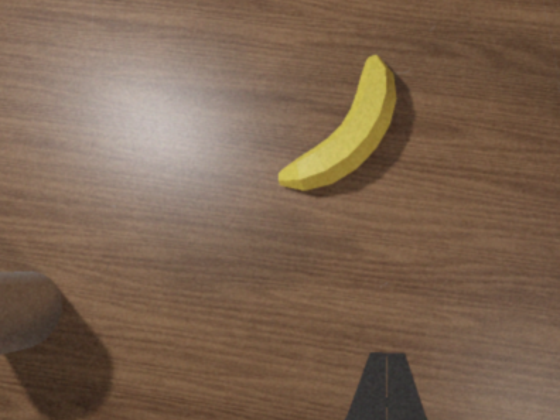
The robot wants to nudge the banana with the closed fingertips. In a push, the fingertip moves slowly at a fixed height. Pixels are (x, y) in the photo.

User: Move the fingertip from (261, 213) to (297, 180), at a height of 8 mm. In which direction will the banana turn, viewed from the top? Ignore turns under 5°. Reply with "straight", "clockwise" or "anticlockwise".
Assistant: straight
